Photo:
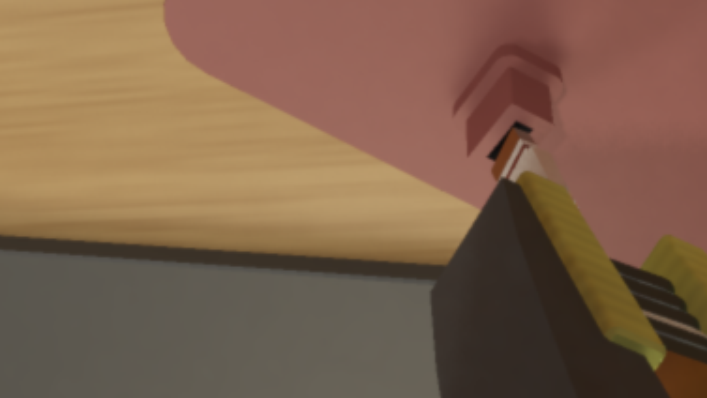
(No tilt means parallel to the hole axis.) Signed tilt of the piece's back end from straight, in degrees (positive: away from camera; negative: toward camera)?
-11°
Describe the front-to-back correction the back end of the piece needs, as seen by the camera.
Leaning away from the camera
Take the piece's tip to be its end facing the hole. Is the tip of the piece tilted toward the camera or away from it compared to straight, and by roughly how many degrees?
Away from the camera, 11°
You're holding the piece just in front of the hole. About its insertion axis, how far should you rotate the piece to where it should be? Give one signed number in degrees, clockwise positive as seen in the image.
+5°
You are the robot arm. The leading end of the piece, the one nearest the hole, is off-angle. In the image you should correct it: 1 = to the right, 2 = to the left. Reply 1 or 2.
1
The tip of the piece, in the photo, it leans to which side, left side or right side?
left
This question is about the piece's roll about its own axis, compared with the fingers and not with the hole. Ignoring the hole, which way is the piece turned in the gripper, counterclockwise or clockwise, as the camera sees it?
It's turned counterclockwise in the gripper.
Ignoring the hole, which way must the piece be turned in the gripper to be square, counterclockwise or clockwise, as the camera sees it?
It must be turned clockwise in the gripper.
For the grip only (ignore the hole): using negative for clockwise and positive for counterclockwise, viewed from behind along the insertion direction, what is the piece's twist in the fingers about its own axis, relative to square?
4°
